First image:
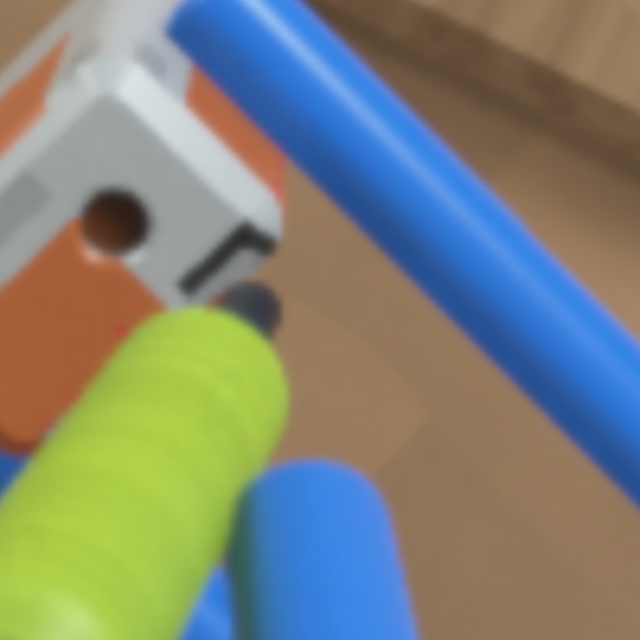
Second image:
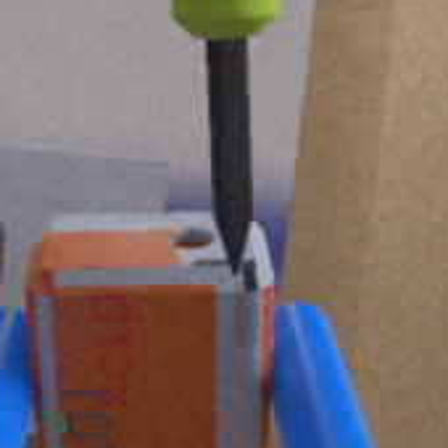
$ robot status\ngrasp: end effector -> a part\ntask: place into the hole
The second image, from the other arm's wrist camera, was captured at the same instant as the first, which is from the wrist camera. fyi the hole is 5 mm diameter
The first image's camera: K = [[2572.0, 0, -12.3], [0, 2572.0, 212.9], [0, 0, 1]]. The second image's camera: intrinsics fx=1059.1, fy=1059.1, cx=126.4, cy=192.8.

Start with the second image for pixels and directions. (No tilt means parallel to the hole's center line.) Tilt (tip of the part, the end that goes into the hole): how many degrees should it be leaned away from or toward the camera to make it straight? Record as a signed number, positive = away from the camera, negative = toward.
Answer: 9°
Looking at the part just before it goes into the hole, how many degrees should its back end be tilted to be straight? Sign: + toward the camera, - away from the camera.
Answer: +9°
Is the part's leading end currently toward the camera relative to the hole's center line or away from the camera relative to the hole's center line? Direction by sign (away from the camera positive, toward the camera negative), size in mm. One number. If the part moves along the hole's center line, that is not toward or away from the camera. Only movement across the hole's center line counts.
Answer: -10.1
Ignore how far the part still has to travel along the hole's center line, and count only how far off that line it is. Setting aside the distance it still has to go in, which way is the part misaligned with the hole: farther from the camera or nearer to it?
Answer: Nearer
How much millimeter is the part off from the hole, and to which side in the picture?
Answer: 5.0 mm to the right
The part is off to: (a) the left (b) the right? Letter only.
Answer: b
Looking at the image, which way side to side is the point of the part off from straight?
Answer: Right
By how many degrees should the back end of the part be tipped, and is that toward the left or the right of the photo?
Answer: 2°, toward the right.
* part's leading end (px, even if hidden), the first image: [265, 288]
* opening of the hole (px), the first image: [113, 226]
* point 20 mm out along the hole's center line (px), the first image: [90, 322]
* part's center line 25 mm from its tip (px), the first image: [203, 386]
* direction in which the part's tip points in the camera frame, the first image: [0.25, -0.21, 0.95]
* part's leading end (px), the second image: [235, 274]
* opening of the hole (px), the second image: [190, 237]
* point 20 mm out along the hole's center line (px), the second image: [188, 69]
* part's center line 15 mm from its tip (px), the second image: [230, 134]
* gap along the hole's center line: 0.4 mm
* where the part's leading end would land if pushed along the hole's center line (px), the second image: [235, 277]
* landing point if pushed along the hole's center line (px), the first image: [265, 286]
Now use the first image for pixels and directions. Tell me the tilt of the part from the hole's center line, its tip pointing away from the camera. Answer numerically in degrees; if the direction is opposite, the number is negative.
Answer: 4
